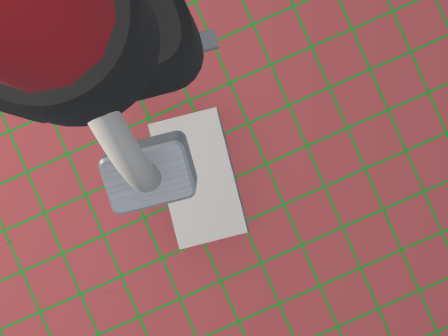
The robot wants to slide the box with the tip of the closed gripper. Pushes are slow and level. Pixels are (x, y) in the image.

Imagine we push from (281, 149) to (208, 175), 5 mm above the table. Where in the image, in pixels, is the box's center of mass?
(199, 178)

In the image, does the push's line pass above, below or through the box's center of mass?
Through it

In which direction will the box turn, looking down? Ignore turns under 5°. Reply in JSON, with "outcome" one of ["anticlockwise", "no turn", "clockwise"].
{"outcome": "no turn"}
